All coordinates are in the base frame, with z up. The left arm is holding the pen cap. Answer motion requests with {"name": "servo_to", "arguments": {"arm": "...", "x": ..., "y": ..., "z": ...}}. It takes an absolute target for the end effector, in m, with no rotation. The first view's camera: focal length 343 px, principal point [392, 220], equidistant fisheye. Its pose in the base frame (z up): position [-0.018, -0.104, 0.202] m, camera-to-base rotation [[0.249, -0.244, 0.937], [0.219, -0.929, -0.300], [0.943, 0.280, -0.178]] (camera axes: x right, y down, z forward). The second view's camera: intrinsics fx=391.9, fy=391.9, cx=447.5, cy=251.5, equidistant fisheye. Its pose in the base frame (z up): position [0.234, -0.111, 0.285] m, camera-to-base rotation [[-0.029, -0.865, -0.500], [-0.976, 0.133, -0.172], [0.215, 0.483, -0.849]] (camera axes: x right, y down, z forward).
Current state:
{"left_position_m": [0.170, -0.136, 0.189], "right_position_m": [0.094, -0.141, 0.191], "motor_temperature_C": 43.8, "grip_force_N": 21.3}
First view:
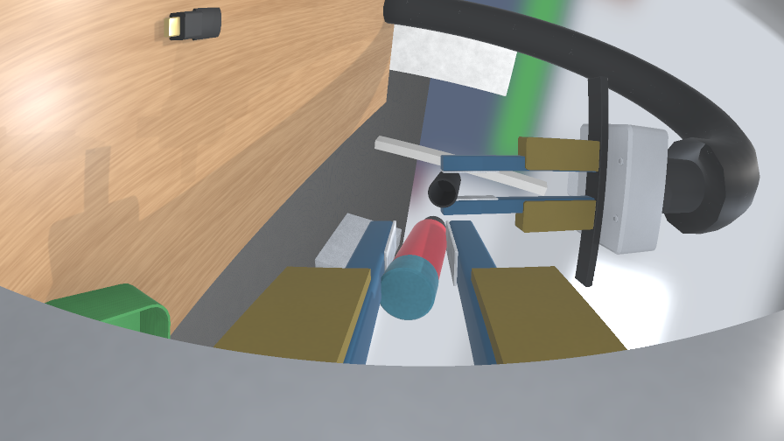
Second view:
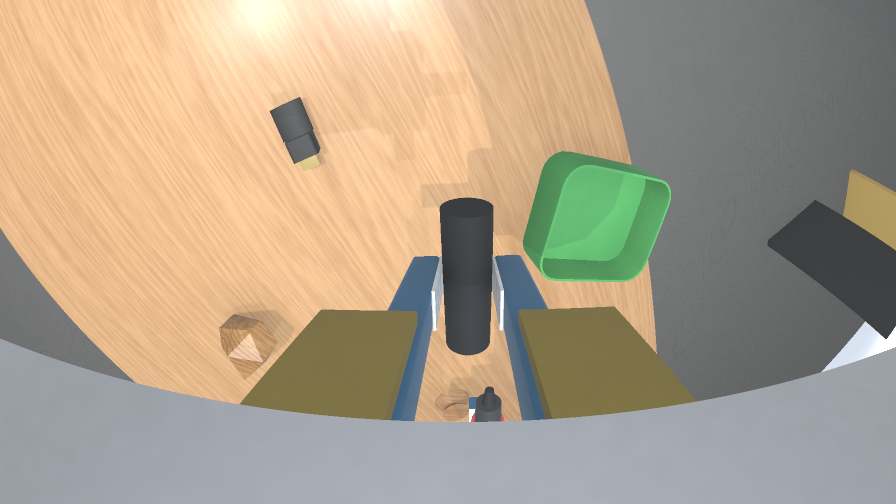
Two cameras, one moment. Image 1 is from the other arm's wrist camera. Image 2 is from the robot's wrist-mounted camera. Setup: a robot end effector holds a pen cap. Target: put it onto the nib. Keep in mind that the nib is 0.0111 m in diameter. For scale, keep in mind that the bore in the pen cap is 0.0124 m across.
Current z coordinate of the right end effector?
0.191

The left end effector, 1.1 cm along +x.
{"name": "servo_to", "arguments": {"arm": "left", "x": 0.181, "y": -0.136, "z": 0.189}}
